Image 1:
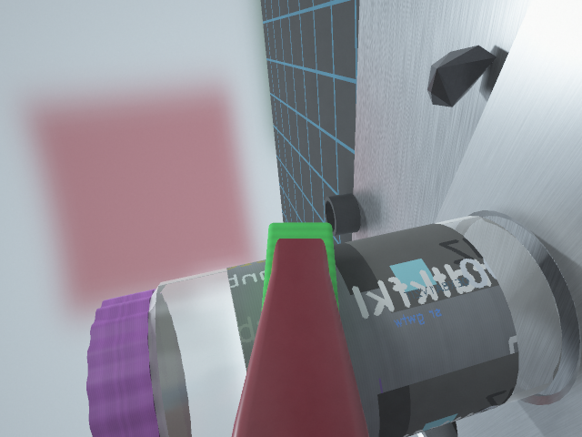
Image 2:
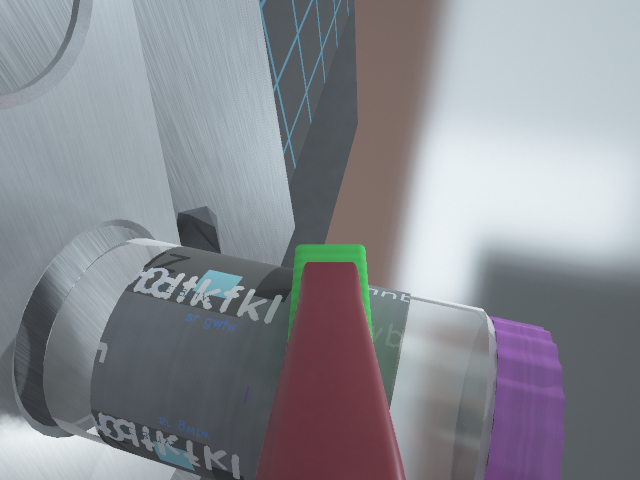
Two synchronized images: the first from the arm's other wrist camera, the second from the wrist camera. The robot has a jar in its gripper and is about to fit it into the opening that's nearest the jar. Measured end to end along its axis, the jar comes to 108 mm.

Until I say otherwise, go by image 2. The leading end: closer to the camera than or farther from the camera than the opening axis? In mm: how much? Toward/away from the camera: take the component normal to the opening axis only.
2.1 mm farther
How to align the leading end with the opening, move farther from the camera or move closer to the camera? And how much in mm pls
2.1 mm closer
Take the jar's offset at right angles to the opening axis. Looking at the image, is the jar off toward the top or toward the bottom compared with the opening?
It's off toward the bottom of the image.
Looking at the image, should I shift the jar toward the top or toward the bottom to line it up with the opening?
Shift it toward the top of the image.
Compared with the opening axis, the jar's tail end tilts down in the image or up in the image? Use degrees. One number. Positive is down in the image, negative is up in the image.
2
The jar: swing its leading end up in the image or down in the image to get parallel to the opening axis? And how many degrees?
2° down
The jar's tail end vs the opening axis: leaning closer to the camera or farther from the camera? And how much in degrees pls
1° closer
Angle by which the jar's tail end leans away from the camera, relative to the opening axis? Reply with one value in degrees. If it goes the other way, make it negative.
-1
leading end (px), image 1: x=492, y=300
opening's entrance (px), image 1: x=498, y=303
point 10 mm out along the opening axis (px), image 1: x=469, y=310
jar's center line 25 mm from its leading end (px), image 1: x=418, y=320
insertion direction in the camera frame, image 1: [0.97, -0.16, 0.18]
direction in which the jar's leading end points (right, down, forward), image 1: [0.96, -0.19, 0.20]
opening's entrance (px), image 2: x=107, y=324
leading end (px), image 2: x=119, y=331
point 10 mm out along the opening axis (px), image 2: x=139, y=331
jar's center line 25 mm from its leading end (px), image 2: x=200, y=352
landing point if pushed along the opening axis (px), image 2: x=110, y=329
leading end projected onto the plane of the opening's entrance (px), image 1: x=501, y=298
